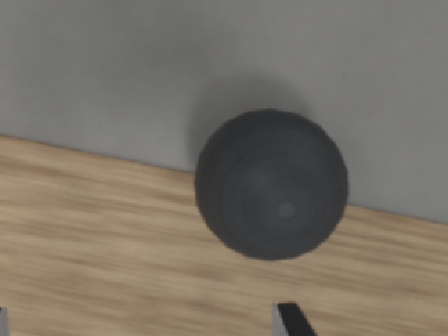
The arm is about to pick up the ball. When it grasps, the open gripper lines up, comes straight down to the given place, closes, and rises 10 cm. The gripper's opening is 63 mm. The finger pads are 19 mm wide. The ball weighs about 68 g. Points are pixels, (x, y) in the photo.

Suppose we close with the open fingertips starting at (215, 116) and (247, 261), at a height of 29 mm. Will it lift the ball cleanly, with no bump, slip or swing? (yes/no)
yes
